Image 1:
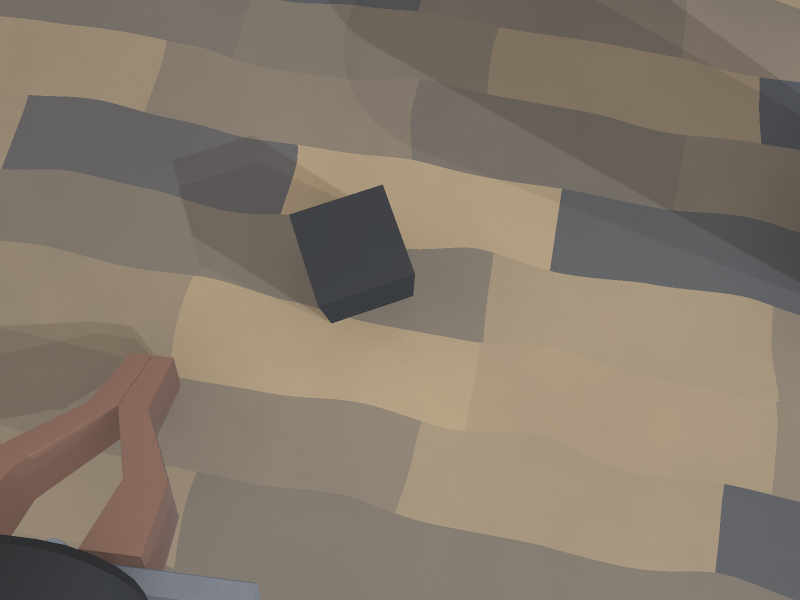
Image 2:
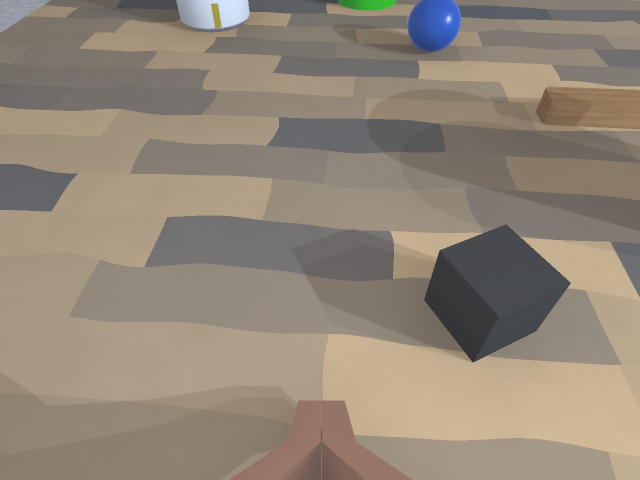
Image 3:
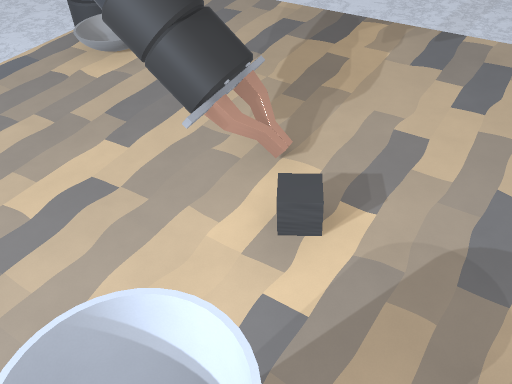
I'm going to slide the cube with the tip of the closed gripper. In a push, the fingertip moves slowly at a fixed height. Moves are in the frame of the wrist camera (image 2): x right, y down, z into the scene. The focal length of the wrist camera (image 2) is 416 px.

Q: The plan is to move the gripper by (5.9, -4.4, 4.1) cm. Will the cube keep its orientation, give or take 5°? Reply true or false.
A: false

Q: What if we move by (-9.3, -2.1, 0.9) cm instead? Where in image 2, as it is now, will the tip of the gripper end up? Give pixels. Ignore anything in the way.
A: (62, 349)

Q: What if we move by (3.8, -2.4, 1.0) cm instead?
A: (426, 341)

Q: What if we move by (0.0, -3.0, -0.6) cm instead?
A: (321, 335)

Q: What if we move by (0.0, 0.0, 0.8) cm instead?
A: (321, 410)
